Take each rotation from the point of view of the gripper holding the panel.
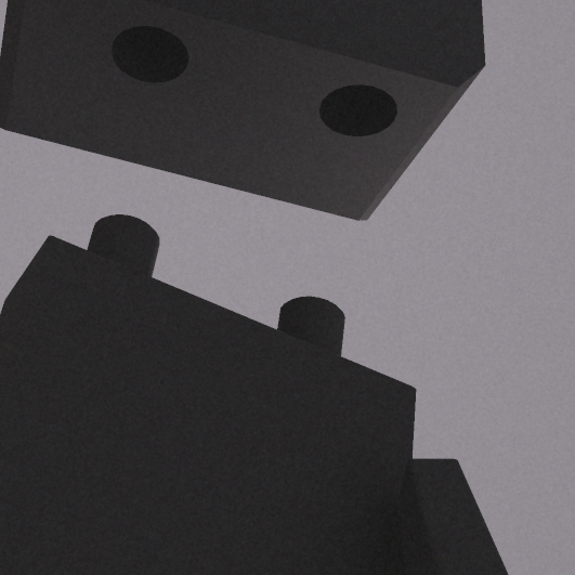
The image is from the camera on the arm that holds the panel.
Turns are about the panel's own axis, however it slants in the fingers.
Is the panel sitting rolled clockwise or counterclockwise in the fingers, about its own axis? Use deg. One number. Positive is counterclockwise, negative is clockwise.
-25
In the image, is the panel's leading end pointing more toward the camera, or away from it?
Away
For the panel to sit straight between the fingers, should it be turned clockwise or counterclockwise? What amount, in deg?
Counterclockwise, 25 degrees
